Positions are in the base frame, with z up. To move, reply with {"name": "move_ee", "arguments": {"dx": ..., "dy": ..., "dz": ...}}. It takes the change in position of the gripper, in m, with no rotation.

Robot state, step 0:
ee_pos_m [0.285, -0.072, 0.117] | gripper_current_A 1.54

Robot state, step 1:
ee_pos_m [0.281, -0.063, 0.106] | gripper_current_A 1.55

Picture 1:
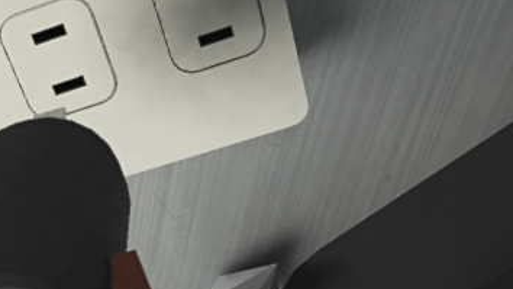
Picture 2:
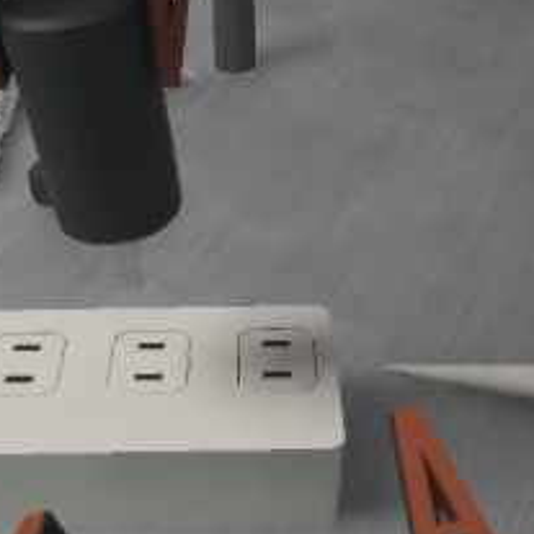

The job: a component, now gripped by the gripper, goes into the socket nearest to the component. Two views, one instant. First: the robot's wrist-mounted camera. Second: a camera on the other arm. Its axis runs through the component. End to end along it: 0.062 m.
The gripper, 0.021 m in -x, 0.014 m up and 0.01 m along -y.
{"name": "move_ee", "arguments": {"dx": -0.021, "dy": -0.010, "dz": 0.014}}
